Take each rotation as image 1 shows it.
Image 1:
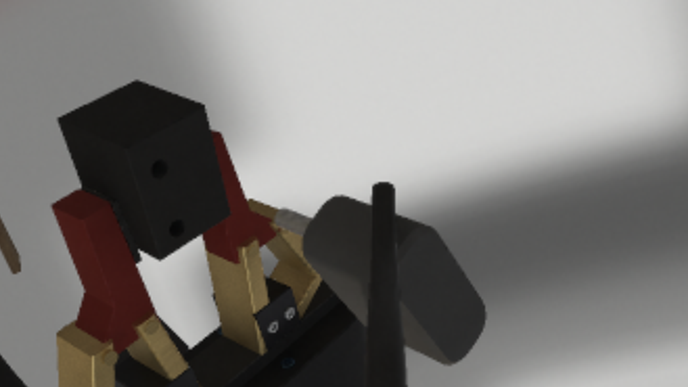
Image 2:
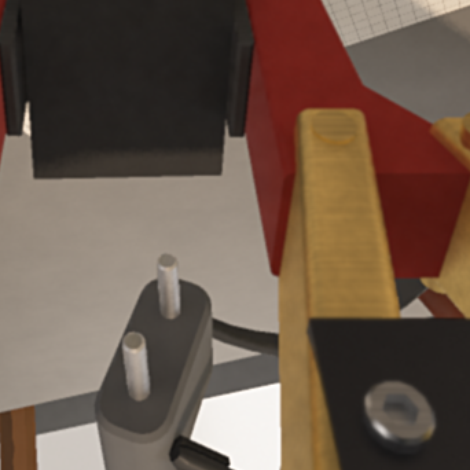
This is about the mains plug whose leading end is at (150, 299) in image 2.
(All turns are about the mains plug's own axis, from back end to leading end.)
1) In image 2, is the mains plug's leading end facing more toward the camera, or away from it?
Toward
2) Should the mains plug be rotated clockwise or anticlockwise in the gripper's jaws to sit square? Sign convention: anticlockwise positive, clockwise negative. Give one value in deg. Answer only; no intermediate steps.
-29
